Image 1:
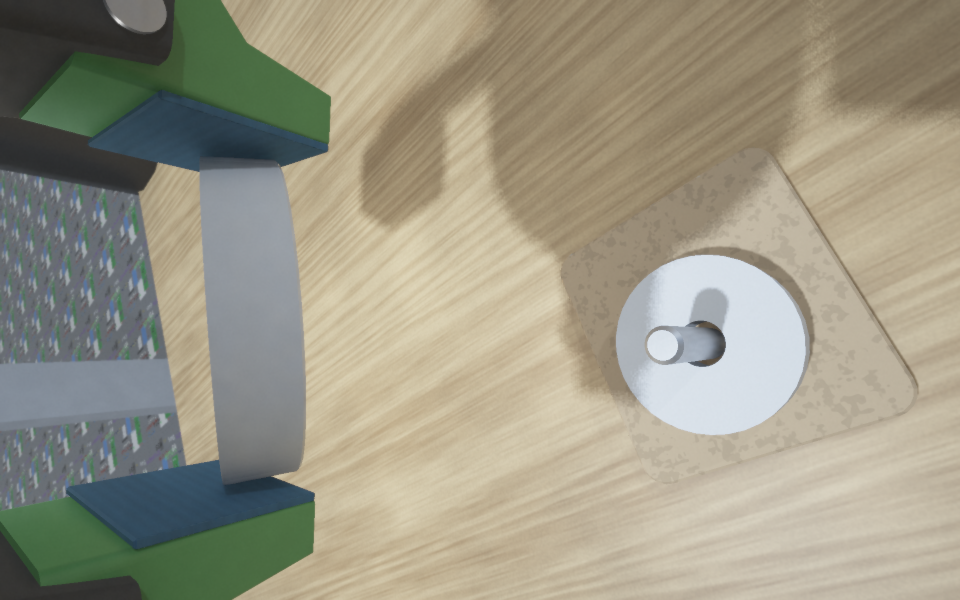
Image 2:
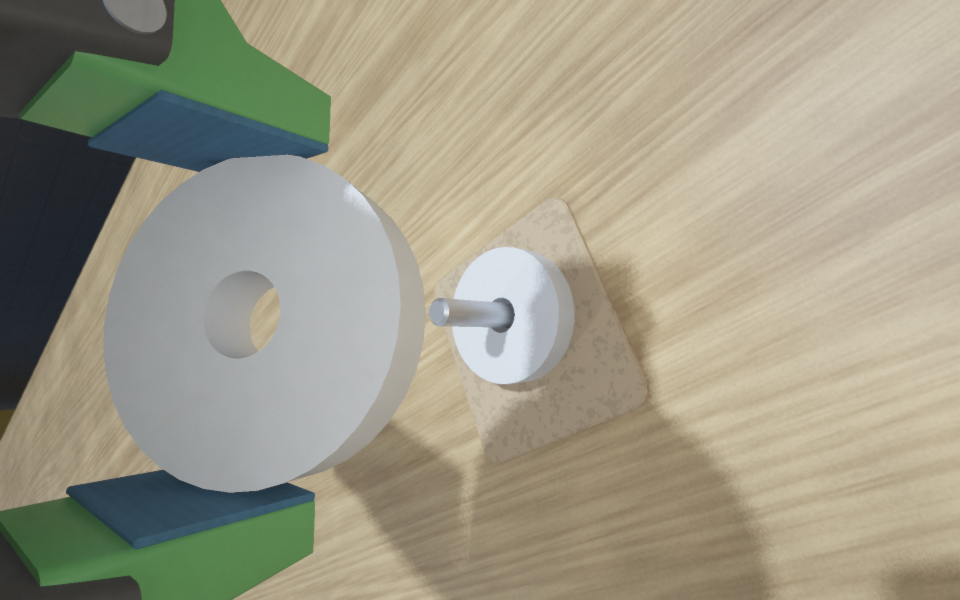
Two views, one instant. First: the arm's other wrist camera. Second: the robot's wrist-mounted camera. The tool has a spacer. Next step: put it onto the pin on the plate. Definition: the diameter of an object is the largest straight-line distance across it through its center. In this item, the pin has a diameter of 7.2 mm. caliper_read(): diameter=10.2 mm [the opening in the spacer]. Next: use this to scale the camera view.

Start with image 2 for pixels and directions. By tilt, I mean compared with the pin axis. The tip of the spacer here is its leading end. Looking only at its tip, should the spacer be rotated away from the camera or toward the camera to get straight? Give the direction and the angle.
Toward the camera, 27°
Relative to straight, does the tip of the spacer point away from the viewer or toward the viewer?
away
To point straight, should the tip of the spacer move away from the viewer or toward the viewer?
toward
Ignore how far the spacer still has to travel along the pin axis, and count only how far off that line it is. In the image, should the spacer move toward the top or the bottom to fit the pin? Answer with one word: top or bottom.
top
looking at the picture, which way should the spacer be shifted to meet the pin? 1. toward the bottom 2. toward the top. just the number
2
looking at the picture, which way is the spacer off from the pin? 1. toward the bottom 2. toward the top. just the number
1
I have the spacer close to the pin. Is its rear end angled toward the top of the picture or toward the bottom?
Top
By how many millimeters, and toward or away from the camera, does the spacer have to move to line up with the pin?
30.4 mm away from the camera.
